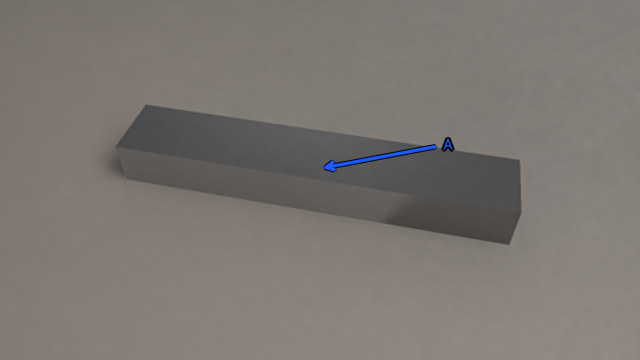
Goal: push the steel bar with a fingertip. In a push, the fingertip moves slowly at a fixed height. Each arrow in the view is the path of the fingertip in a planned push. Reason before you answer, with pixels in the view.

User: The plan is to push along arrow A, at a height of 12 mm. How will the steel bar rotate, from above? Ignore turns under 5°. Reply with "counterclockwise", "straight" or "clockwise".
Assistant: Center of mass: [315, 170]
Path: [434, 146] to [325, 167]
Looking along the push, its line passes 1 mm right of the center of mass.
The fingertip meets that side 62° from head-on, so it slides along it, and the force ends up left of the center of mass.
That turns it clockwise.
Answer: clockwise
